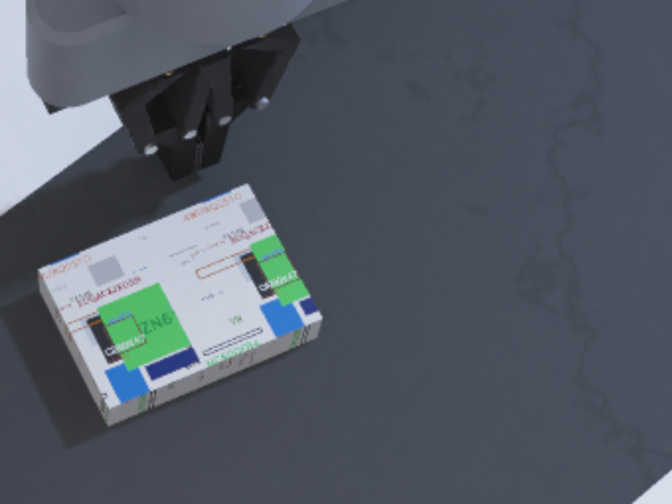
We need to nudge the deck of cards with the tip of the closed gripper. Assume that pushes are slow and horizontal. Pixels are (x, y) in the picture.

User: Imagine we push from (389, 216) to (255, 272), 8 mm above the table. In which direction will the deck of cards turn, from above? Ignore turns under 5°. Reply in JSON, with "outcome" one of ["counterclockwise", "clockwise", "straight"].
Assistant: {"outcome": "straight"}

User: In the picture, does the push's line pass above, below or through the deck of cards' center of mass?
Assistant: Through it

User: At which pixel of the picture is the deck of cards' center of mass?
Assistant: (178, 303)

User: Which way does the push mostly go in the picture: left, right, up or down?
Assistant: left
